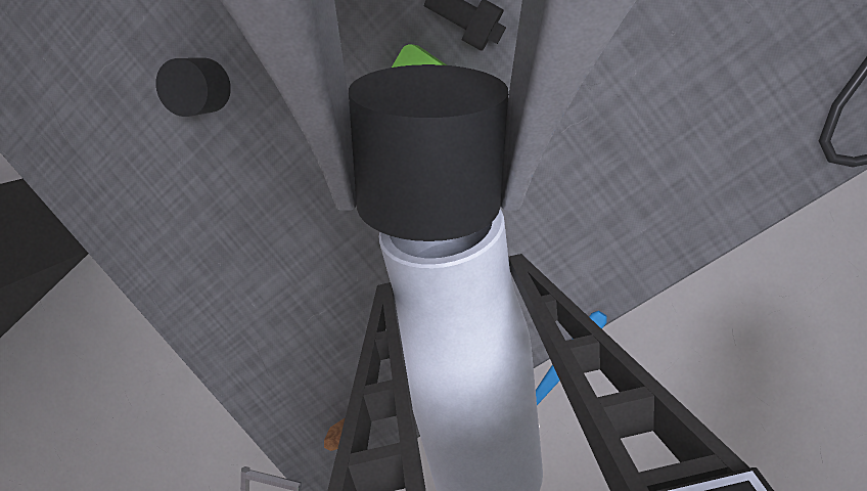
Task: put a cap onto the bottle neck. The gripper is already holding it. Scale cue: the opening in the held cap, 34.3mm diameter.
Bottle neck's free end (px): x=440, y=224
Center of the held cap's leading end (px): x=428, y=203
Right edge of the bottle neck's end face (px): x=500, y=212
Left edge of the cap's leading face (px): x=356, y=206
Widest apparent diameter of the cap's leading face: 143 px
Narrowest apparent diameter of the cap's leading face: 70 px
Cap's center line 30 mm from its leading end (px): x=428, y=95
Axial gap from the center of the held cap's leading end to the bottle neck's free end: 4 mm

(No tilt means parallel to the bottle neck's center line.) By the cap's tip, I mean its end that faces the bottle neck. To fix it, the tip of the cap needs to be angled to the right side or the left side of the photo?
It needs to be angled to the right side.

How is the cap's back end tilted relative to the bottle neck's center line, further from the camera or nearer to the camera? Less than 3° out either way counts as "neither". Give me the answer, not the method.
Further

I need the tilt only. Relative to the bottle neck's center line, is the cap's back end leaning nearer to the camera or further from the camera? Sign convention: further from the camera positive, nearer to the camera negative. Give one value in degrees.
+4

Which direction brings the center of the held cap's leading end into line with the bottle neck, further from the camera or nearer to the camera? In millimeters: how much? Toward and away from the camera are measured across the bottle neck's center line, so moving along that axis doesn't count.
Nearer, 5 mm
